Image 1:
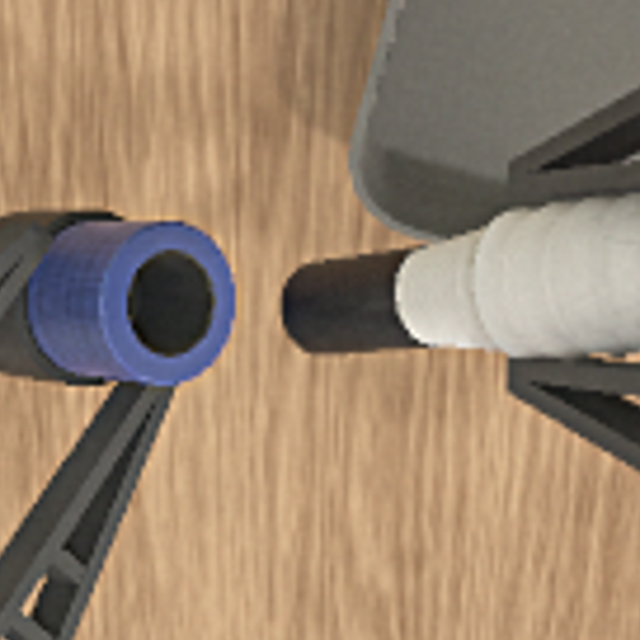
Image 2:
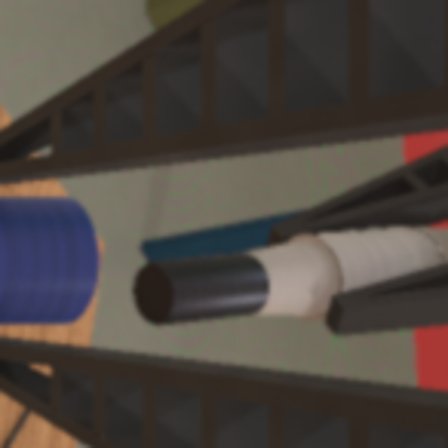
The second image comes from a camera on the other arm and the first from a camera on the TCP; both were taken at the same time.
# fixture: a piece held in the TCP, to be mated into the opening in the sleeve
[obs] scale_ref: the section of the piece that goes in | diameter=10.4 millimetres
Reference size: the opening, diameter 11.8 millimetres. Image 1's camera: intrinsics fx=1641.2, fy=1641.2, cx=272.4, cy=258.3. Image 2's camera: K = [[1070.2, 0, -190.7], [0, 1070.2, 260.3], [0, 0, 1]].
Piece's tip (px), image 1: x=315, y=309
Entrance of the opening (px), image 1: x=171, y=303
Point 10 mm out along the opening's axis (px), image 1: x=222, y=306
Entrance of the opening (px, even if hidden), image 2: x=66, y=260
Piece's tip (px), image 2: x=152, y=294
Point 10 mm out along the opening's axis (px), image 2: x=124, y=260
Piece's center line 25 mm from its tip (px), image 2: x=274, y=281
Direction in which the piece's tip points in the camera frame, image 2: [-0.93, 0.07, -0.36]
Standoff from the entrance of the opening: 17.9 mm
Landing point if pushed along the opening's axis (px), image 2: x=51, y=295
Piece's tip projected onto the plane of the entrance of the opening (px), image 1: x=220, y=303
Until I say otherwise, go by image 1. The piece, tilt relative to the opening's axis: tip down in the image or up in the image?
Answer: Down
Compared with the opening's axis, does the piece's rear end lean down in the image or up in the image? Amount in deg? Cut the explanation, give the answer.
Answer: 6 degrees up
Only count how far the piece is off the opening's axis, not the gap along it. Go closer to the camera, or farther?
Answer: Closer.
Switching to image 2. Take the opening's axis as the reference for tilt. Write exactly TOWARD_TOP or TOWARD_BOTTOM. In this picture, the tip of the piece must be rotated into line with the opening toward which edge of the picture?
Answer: TOWARD_TOP
